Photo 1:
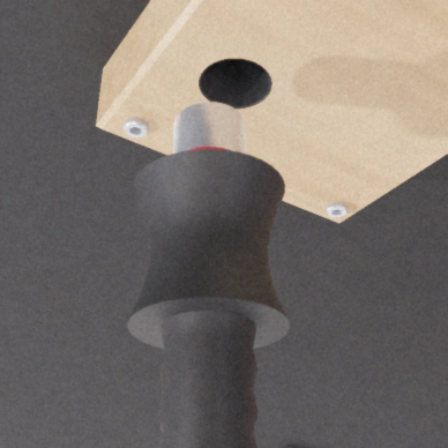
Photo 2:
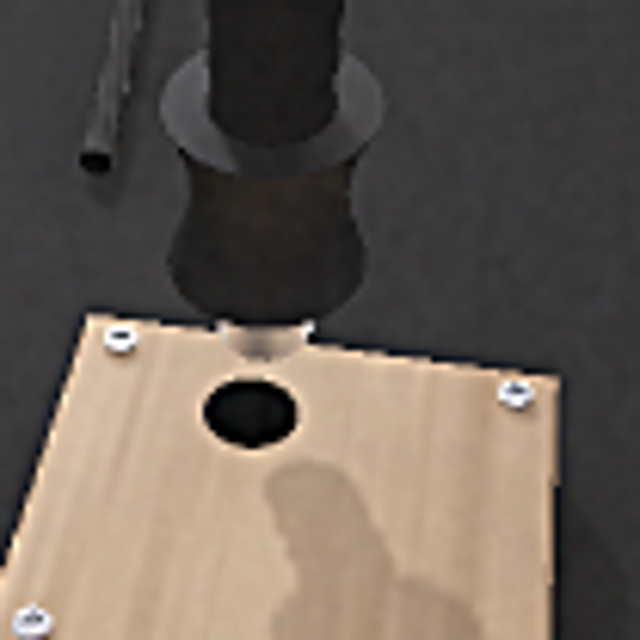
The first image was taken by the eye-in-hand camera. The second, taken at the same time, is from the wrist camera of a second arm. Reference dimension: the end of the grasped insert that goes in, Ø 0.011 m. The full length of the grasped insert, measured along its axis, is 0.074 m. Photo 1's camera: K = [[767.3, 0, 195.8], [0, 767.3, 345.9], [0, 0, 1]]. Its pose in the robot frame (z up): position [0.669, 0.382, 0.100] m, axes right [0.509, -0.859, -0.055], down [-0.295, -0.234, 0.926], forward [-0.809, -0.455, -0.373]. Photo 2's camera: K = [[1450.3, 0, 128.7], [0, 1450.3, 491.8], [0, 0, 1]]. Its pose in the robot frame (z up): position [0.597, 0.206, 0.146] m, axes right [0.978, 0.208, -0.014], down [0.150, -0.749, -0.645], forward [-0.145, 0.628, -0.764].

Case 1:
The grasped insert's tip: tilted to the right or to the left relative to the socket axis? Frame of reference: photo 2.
right

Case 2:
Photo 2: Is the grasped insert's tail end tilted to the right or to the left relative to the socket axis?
left

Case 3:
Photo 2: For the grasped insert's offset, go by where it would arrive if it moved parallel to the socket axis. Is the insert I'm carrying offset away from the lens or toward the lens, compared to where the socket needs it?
It's offset away from the lens.

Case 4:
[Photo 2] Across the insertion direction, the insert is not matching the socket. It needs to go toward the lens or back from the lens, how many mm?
Toward the lens, 5 mm.

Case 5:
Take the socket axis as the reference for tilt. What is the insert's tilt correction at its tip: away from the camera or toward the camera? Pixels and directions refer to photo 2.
The tip needs 3.7° toward the camera.

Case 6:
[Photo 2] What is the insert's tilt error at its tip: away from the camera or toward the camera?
The tip is off by 3.7° away from the camera.

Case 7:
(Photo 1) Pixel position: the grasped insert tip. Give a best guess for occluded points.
[209, 122]

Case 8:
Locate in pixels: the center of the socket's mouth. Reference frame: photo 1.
[235, 84]

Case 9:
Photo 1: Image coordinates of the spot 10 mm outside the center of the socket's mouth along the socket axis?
[233, 135]

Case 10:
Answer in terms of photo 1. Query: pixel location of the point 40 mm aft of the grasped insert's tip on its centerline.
[208, 369]

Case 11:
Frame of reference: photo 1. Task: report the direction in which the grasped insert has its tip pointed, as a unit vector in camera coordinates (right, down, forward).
[0.01, -0.95, 0.32]

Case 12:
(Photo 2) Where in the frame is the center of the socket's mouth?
[250, 412]

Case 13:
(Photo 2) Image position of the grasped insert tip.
[264, 329]

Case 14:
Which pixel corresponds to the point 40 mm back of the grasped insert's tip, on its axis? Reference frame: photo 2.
[273, 52]

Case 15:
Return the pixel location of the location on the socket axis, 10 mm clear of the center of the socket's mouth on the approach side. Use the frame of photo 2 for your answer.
[255, 354]

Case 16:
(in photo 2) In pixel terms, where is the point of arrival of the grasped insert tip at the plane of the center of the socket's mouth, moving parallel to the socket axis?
[259, 386]

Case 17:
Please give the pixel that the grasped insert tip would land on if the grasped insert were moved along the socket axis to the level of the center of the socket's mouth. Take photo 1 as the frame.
[212, 72]
